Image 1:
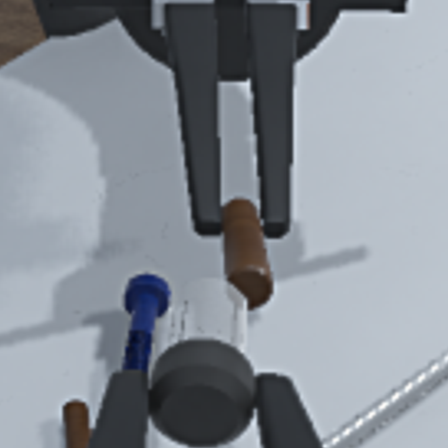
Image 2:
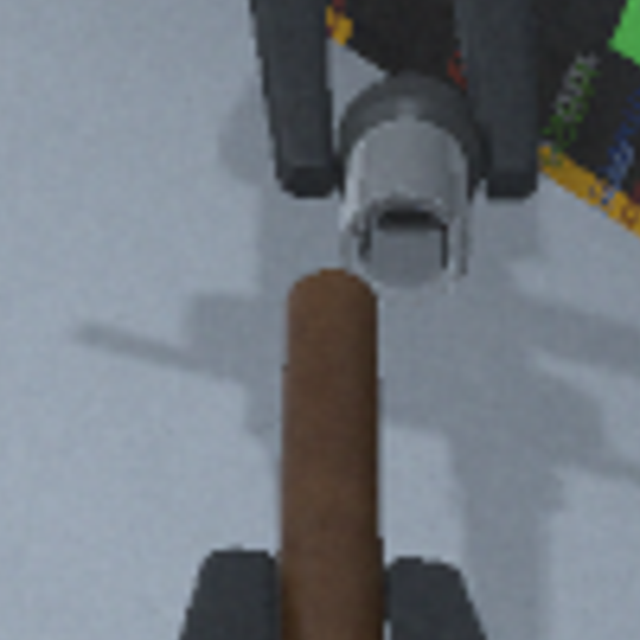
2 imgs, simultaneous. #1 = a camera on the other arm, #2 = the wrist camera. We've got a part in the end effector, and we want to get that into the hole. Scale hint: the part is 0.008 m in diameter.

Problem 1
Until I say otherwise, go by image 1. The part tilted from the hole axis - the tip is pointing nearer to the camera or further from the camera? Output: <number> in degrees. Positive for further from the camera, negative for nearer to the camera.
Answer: -12

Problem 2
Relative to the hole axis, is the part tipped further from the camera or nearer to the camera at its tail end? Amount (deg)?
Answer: Further, 12°

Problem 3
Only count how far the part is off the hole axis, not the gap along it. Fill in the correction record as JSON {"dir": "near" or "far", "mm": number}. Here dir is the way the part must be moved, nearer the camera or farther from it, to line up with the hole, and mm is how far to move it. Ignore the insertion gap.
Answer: {"dir": "near", "mm": 1.1}

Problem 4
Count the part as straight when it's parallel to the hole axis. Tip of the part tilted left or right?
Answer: Right

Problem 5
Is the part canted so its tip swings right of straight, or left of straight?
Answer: Right
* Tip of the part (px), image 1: (250, 289)
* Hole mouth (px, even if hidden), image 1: (210, 308)
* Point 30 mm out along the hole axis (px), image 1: (218, 222)
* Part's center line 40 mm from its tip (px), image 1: (240, 224)
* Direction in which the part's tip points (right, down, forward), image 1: [-0.04, 0.25, -0.97]
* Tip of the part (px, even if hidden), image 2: (331, 300)
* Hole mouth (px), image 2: (404, 251)
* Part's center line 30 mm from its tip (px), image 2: (329, 545)
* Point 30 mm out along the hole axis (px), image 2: (398, 416)
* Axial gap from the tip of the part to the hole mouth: 8.7 mm
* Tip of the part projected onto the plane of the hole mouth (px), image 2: (336, 258)
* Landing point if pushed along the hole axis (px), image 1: (248, 316)
